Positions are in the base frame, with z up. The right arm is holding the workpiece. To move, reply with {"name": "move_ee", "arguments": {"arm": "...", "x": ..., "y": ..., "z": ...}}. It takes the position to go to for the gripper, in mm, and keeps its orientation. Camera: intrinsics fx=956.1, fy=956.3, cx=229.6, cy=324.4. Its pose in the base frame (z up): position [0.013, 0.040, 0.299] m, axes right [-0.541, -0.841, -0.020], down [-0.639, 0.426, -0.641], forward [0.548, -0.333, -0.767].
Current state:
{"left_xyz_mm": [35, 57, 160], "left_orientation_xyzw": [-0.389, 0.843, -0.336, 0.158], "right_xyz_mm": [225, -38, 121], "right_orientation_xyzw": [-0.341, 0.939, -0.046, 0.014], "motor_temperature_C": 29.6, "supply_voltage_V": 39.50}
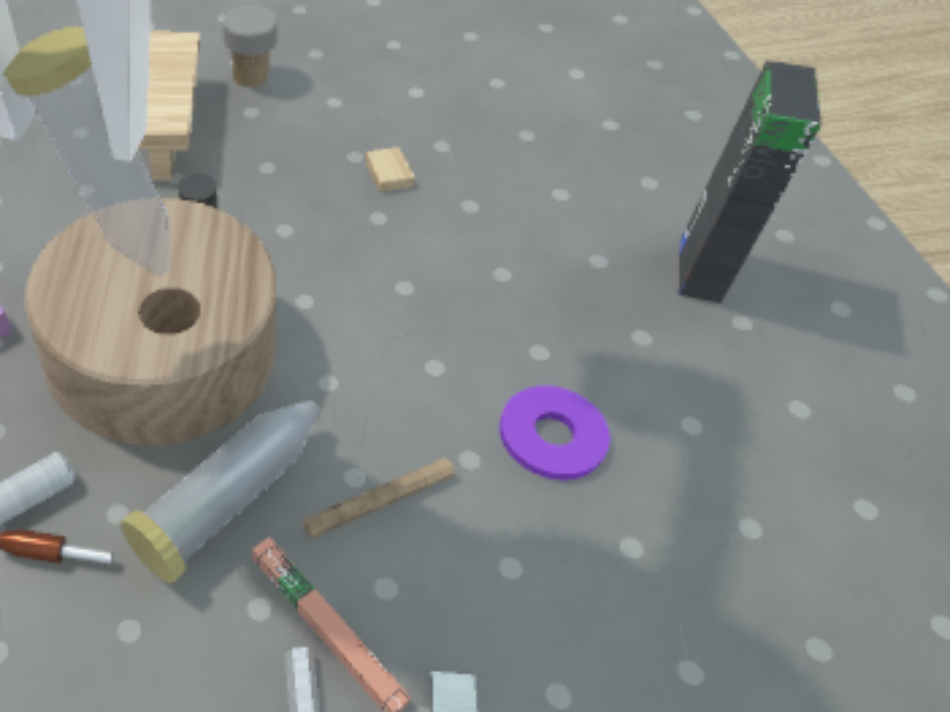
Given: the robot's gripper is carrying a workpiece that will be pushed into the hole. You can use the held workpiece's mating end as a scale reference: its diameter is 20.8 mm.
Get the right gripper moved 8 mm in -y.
{"name": "move_ee", "arguments": {"arm": "right", "x": 225, "y": -46, "z": 121}}
